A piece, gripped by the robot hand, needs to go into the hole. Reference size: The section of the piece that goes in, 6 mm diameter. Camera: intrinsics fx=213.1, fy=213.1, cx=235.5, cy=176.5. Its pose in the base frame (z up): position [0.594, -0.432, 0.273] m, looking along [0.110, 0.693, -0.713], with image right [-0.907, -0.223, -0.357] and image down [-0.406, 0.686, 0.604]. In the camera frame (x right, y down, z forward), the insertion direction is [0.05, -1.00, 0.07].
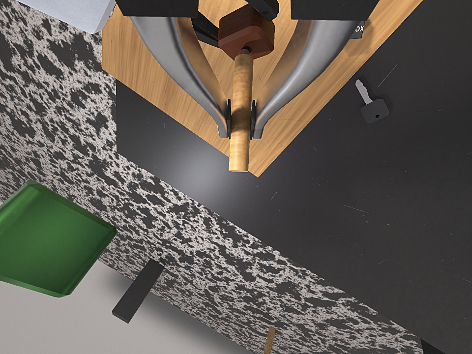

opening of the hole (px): (246, 49)
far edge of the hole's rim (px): (246, 53)
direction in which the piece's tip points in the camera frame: [0.05, -1.00, 0.06]
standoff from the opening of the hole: 1.9 mm
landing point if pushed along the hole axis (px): (244, 49)

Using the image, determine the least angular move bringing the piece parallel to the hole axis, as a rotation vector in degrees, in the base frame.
[0, 0, 0]

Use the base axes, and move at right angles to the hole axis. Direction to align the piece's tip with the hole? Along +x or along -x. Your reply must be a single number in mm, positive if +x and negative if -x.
-1.1
